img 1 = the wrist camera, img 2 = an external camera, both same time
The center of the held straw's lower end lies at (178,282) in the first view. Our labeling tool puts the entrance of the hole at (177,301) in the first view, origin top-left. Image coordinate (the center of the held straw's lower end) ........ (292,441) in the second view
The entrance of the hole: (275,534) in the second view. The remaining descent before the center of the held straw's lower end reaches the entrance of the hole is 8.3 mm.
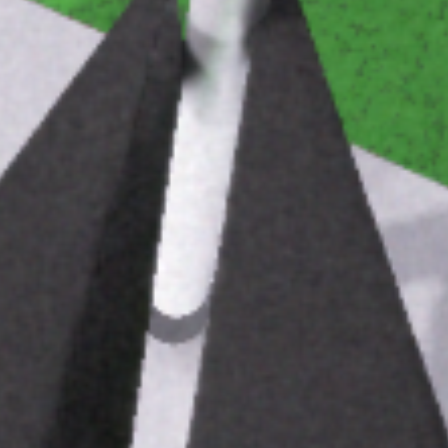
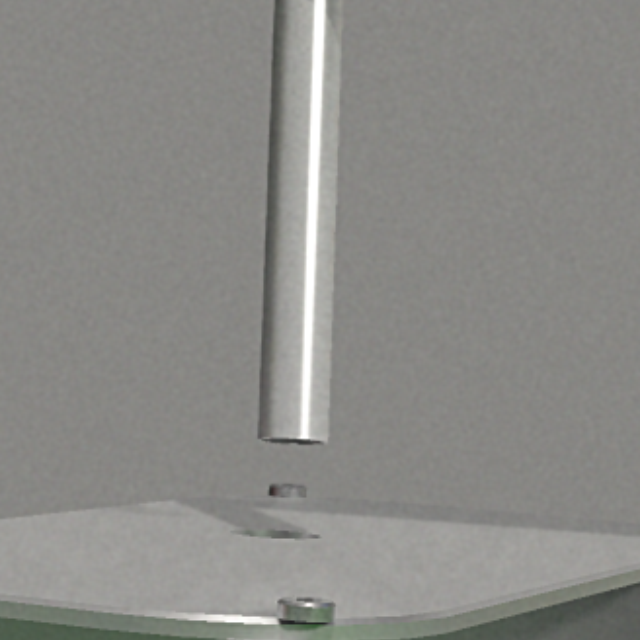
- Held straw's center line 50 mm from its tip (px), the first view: (223,37)
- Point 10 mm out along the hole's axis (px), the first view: (171,263)
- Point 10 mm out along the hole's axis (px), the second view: (280,422)
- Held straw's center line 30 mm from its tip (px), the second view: (304,114)
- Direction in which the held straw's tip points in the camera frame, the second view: [-0.05, 0.98, -0.17]
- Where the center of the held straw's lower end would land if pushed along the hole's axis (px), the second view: (288,534)
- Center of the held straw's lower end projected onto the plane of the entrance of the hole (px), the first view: (183,313)
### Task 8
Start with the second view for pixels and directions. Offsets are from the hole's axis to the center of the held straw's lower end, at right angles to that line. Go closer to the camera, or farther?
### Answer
Closer.
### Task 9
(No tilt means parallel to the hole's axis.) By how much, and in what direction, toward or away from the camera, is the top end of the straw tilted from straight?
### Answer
8.2° away from the camera
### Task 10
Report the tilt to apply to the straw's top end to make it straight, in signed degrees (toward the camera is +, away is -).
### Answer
+8.2°
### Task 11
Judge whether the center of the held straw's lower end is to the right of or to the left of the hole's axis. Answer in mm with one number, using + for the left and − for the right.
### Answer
-1.2
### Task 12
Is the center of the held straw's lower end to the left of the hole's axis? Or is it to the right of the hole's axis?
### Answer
Right
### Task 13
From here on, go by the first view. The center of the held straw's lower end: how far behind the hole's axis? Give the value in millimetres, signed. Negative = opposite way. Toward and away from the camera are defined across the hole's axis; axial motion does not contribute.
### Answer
-1.3
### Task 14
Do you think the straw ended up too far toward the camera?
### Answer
Yes
